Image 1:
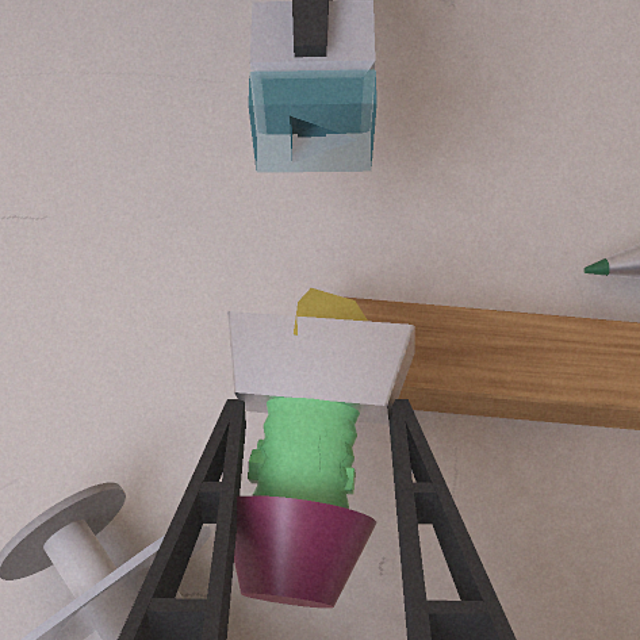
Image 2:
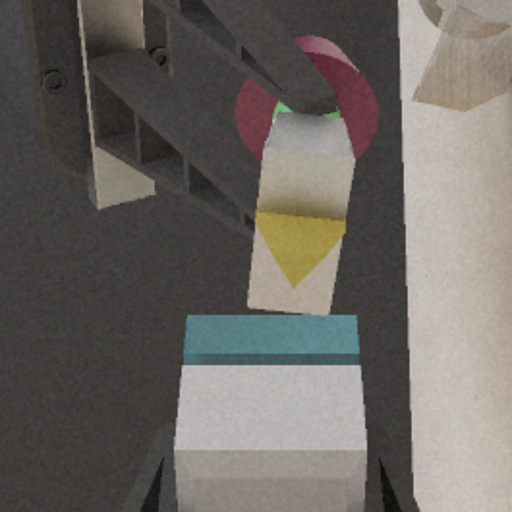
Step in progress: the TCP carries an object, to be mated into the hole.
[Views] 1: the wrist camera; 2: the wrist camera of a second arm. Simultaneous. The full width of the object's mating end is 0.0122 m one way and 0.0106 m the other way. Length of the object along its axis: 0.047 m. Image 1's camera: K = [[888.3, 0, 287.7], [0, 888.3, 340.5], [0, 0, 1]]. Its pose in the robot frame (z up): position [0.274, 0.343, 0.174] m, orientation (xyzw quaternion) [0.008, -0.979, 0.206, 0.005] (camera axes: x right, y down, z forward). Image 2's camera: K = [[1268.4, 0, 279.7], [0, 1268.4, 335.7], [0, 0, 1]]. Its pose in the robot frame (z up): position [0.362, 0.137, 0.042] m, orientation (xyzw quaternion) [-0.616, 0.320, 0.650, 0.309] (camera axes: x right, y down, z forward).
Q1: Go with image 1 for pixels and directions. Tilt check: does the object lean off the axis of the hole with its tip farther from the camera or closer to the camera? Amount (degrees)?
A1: 3° closer

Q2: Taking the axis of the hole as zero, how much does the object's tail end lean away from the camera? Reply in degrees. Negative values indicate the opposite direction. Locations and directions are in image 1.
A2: 3

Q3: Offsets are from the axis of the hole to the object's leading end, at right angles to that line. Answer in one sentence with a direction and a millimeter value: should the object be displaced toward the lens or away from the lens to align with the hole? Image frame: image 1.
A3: It should be displaced 3.1 mm toward the lens.

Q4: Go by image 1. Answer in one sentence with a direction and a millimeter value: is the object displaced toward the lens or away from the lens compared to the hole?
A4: It is displaced 3.1 mm away from the lens.

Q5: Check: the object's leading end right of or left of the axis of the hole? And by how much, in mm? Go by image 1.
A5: 2.3 mm right

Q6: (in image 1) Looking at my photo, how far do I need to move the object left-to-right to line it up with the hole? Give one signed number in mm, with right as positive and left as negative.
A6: -2.3 mm

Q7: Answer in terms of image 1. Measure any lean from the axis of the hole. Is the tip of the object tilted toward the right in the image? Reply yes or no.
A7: yes

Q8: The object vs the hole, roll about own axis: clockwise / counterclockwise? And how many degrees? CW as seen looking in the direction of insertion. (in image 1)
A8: 6° counterclockwise

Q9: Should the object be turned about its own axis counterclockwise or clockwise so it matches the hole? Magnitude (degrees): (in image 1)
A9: 6° clockwise
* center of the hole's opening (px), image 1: (313, 140)
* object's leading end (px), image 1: (327, 298)
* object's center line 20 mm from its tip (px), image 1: (311, 417)
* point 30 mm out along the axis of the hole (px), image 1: (312, 296)
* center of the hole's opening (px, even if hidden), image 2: (272, 387)
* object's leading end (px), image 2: (296, 264)
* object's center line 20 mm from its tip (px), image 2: (302, 174)
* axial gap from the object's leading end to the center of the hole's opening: 28.8 mm
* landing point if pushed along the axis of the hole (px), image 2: (298, 402)
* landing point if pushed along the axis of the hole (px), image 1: (326, 150)

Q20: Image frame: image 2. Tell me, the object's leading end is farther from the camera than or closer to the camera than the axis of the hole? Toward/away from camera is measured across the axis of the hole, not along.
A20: farther

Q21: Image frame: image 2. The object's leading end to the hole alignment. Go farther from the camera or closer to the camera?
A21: closer
